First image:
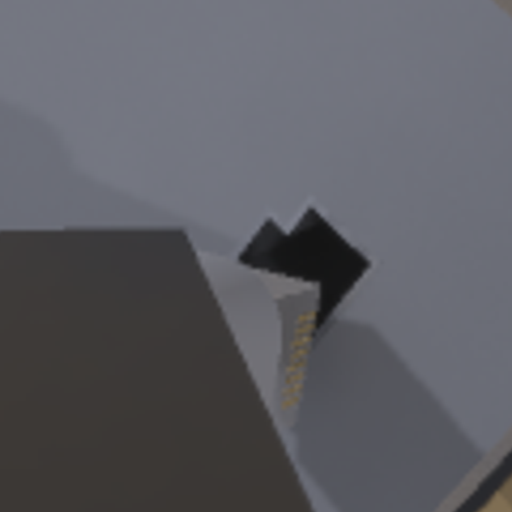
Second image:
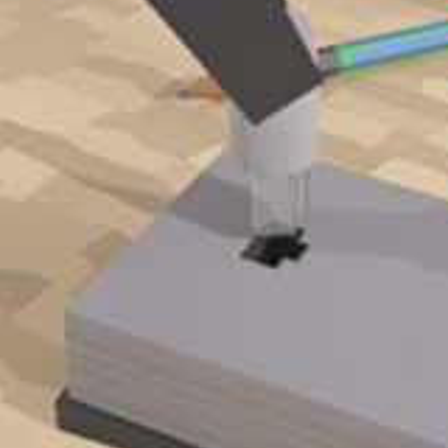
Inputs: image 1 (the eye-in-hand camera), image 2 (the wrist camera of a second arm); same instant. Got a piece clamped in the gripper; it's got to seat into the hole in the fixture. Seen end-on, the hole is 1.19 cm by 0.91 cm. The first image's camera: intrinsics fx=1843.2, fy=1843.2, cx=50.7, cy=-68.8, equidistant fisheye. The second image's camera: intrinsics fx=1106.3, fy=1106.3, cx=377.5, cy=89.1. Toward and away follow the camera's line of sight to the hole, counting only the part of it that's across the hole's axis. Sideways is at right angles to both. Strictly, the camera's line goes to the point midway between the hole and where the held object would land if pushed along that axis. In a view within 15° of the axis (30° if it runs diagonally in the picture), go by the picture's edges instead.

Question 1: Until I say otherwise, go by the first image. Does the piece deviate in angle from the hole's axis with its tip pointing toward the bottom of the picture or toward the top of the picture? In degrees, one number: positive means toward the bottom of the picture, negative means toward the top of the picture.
2

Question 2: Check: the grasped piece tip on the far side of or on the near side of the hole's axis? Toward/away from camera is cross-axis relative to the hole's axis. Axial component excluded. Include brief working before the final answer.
The first image: tip at (271, 345), hole at (299, 287)
The second image: tip at (272, 211), hole at (272, 243)
Let g be the gap along the axis, d the offset away from the first image's camera, and s the offset downward in the first image
s ≈ 3.3 mm
In the first image it looks 3.9 mm out along the axis: 0.49 g + 0.87 d - 0.02 s = 3.9
In the second image it looks 5.2 mm out along the axis: 0.79 g + 0.41 d + 0.45 s = 5.2
Solving: g = 3.3 mm, d = 2.7 mm
Answer: far side

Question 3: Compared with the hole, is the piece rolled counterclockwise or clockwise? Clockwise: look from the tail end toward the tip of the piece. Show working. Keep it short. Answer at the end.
Across its tip, its midline runs from (258, 414) to (284, 275)
Matched to the hole, that would run from (228, 395) to (315, 293)
So it's rolled about 30° counterclockwise
Answer: counterclockwise
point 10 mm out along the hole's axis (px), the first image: (240, 312)
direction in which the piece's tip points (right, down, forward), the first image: [0.50, 0.06, 0.86]
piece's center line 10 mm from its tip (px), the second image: (272, 164)
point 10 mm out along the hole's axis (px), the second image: (275, 193)
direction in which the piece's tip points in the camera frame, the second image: [-0.05, 0.81, 0.58]
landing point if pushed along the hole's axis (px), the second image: (272, 227)
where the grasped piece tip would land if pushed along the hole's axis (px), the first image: (290, 336)

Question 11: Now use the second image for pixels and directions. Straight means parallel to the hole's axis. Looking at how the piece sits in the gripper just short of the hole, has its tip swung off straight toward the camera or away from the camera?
Its tip has swung 6° away from the camera.

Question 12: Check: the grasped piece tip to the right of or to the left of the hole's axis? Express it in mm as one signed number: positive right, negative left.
-0.3
